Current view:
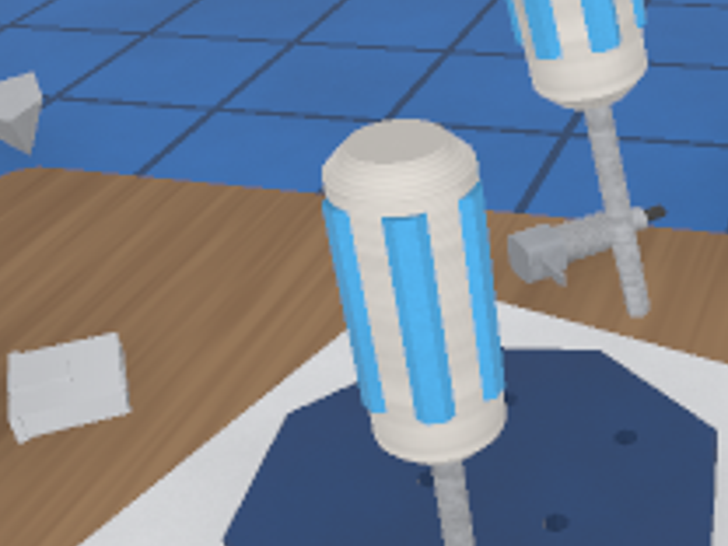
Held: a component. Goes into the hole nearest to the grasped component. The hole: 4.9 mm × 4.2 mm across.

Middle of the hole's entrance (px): [625, 437]
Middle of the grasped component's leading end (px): [638, 311]
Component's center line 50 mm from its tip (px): [584, 47]
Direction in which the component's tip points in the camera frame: [0.17, 0.75, 0.64]
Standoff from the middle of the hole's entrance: 23.4 mm
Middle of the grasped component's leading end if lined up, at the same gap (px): [621, 332]
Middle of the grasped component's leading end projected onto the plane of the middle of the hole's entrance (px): [641, 415]

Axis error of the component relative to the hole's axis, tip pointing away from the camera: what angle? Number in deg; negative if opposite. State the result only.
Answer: 3

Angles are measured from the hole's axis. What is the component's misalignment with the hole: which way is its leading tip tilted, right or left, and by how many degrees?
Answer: Right, 8 degrees

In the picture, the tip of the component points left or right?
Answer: right

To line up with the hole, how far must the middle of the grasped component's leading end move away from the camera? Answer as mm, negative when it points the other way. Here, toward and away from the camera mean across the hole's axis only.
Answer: -6.5

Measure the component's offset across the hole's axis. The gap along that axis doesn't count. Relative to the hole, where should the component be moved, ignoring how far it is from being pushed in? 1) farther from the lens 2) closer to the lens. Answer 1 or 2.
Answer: 2

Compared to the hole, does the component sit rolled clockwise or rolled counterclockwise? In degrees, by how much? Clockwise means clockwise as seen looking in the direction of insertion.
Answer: Can't tell exactly from this view: probably between 3 deg counterclockwise and 59 deg counterclockwise. A closer look or another angle would help.
